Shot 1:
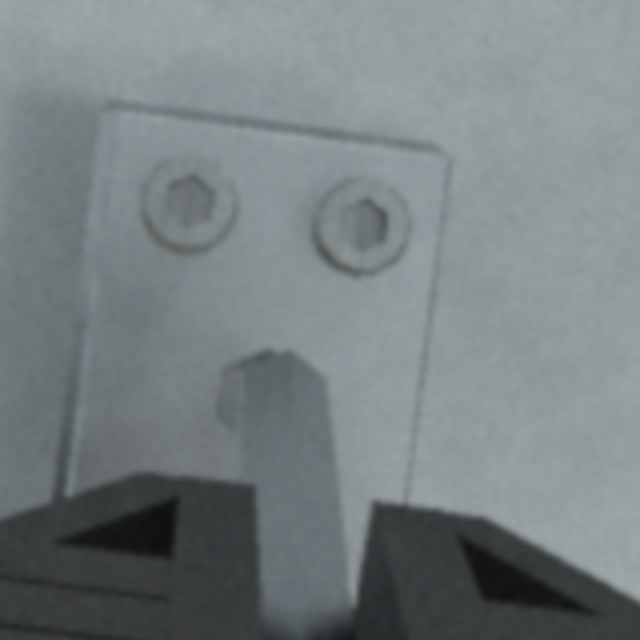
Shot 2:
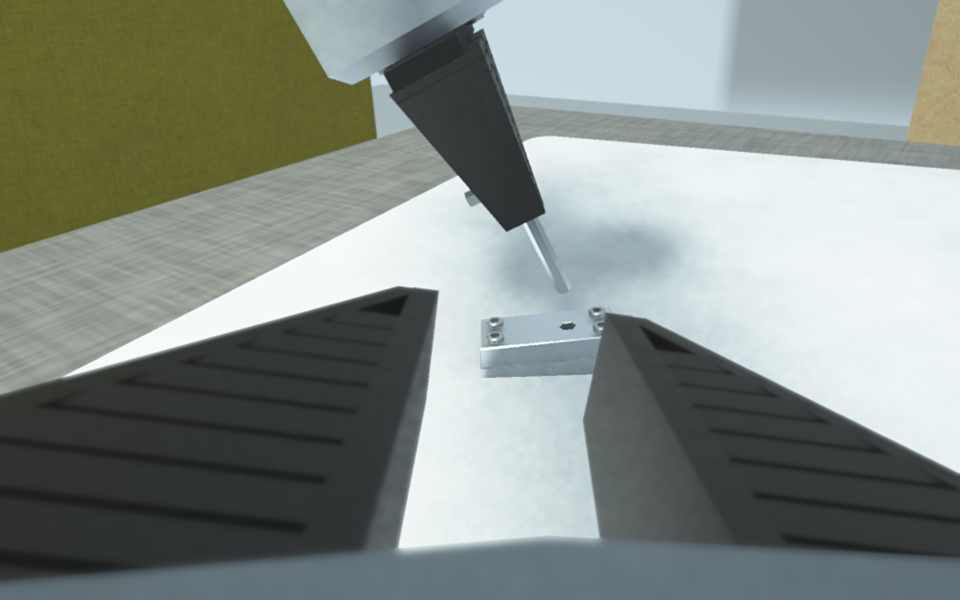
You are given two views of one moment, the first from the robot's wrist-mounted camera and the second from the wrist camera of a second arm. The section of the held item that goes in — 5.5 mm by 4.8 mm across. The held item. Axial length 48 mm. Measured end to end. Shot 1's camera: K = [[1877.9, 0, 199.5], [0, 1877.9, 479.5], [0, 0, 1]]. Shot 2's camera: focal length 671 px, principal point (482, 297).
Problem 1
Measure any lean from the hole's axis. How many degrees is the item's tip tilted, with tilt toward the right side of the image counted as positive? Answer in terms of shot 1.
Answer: 4°
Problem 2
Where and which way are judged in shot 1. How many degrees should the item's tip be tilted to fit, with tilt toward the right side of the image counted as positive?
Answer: -4°
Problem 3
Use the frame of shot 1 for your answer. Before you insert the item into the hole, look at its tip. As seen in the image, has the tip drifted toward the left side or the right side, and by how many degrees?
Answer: The right side, 4 degrees
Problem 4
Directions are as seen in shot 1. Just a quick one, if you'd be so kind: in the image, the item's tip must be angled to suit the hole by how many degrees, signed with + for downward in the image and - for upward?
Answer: +20°
